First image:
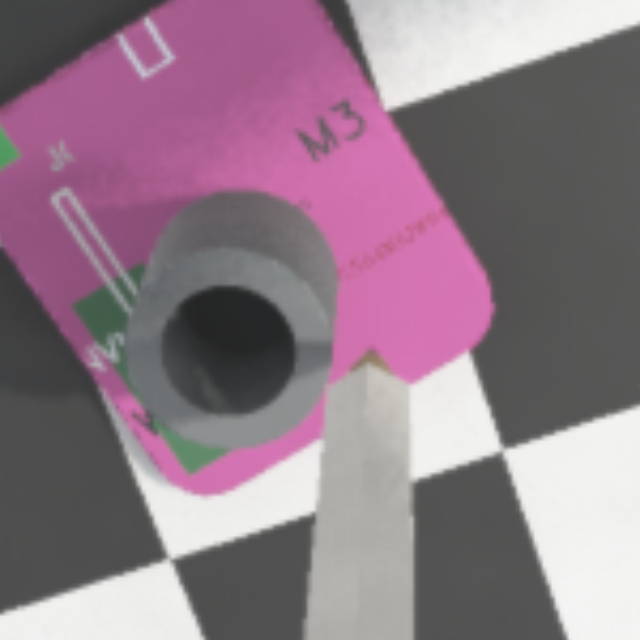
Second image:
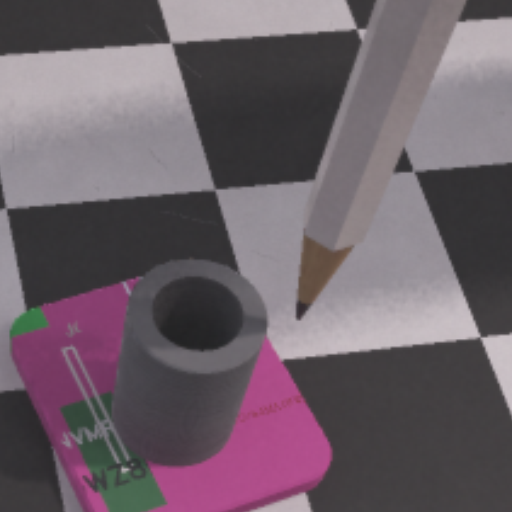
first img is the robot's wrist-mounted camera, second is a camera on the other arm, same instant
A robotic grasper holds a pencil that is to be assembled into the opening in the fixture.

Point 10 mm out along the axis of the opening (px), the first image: [223, 375]
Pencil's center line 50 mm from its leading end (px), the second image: [390, 77]
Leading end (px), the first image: [371, 351]

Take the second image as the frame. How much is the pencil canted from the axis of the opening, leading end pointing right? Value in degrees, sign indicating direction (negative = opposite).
0
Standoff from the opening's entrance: 2.3 mm
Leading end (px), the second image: [298, 317]
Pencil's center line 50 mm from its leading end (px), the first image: [366, 490]
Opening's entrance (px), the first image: [228, 351]
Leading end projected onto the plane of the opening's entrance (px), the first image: [371, 346]
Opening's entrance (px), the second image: [197, 313]

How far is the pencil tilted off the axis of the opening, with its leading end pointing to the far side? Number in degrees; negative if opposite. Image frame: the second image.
0
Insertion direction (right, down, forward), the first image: [-0.01, -0.41, 0.91]
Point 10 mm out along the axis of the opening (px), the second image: [207, 275]
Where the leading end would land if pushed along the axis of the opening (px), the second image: [295, 326]

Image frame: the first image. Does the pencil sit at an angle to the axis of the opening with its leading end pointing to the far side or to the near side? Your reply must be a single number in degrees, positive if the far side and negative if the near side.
0
